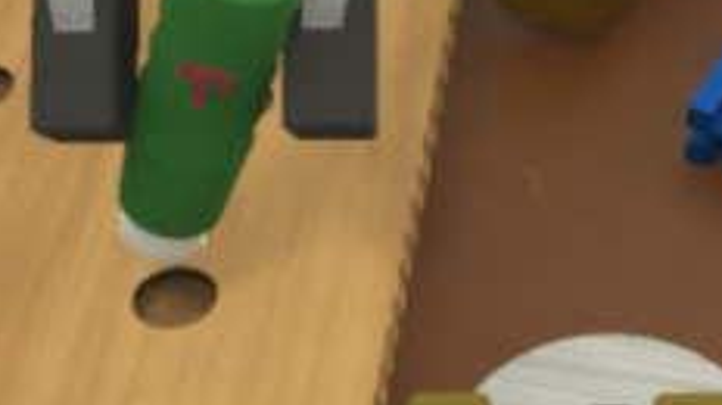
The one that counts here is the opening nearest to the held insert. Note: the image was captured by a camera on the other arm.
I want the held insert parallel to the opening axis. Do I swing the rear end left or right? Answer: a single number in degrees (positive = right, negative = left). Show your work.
Tip at (161, 230)
30 mm back along its center line: (214, 53)
If it were straight, that would be at (124, 31)
The difference has a component of 83.7 px right
At about 9.44 px/mm, that's 83.7 / 9.44 = 8.9 mm
Its rear end leans asin(8.9 / 30) = 17° that way, so its tip points left
Final answer: -17

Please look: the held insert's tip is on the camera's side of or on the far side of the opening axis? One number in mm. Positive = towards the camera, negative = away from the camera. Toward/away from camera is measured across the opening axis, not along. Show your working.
Tip at (161, 230), opening at (174, 297)
Gap along the axis ≈ 14.2 mm
Pushed straight in, it lands at (177, 313)
Its miss has a component of 16.1 px towards the camera
Scale that way ≈ 5.82 px/mm
Offset = 16.1 / 5.82 = 2.8 mm
Final answer: 2.8

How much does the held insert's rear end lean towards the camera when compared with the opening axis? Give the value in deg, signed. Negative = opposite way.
9

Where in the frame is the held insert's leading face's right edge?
(202, 230)

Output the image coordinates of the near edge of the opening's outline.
(180, 327)

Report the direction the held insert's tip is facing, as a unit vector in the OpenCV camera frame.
[-0.32, 0.68, 0.66]
